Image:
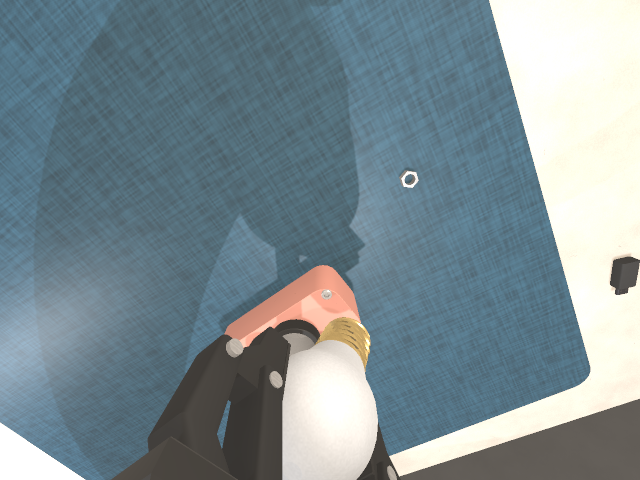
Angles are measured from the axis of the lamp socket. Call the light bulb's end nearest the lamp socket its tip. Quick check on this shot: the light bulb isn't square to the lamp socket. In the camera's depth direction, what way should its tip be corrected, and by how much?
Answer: Toward the camera, 13°
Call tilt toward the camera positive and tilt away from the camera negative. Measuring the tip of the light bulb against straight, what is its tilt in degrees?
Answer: -13°
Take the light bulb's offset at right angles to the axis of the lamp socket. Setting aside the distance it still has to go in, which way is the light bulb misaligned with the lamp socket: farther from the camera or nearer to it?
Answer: Nearer
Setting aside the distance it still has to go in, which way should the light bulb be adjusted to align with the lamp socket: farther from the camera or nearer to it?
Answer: Farther
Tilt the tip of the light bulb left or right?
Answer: Left
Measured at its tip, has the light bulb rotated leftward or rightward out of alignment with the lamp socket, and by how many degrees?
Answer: Rightward, 18°
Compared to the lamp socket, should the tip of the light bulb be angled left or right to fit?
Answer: Left.
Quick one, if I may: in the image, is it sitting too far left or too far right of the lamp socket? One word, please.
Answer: right
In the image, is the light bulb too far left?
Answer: No
